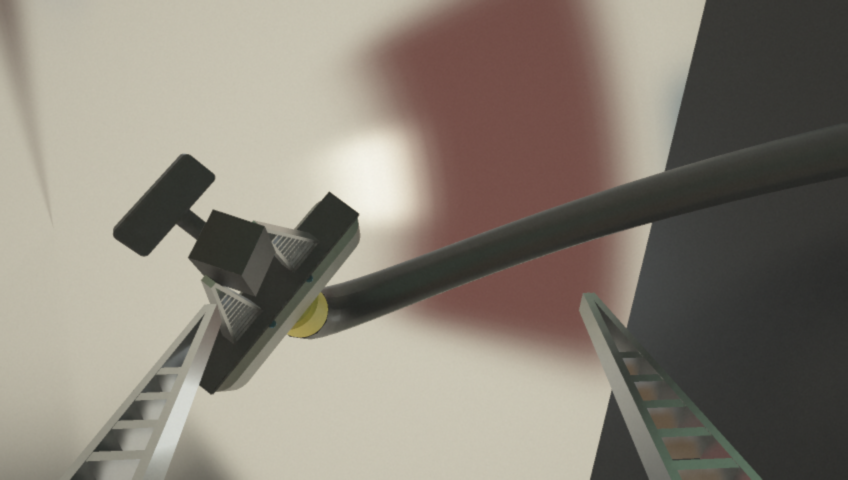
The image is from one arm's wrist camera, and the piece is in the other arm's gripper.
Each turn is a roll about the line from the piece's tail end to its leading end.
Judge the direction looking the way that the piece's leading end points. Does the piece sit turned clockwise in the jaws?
yes
